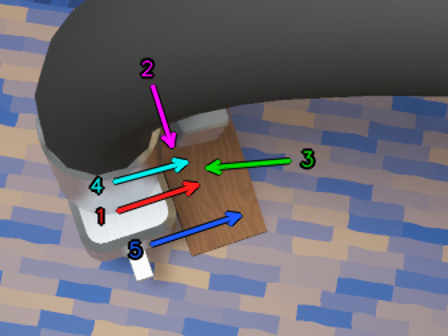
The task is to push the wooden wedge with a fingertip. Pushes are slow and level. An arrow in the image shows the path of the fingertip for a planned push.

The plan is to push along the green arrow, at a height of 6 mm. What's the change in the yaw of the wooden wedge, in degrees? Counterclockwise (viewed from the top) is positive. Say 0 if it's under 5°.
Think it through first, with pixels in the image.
The push goes from (288, 160) to (208, 167).
In the image, it goes mostly left.
The center of mass is at (203, 167).
The push's line passes through the center of mass.
Pushing left, through the center of mass, slides it with almost no turn.
Answer: 0
